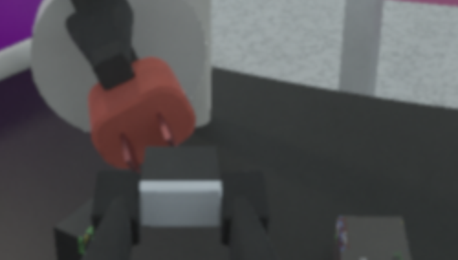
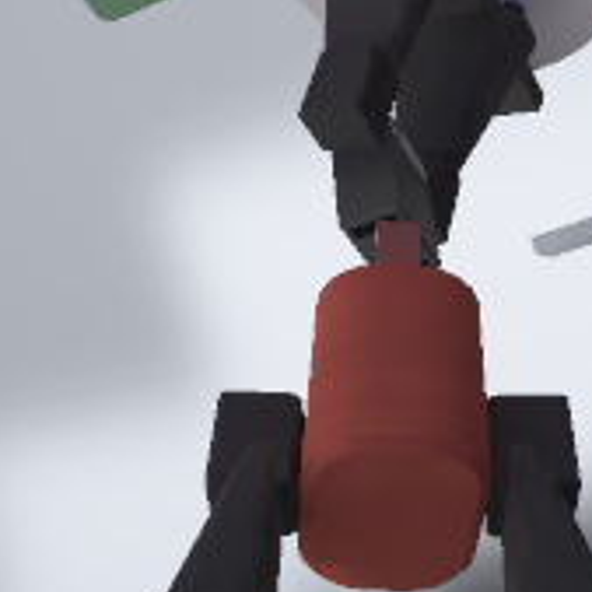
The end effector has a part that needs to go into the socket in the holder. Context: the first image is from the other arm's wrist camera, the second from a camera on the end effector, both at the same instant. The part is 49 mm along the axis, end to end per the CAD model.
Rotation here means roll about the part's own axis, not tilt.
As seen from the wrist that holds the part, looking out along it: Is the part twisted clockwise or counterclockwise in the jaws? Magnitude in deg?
clockwise, 4°
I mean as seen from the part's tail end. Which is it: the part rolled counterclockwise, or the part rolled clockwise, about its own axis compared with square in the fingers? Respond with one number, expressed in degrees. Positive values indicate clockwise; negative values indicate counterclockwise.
4
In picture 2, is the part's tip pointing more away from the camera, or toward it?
away
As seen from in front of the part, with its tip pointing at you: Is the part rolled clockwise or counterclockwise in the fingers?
counterclockwise
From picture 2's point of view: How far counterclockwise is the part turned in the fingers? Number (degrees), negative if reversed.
-4
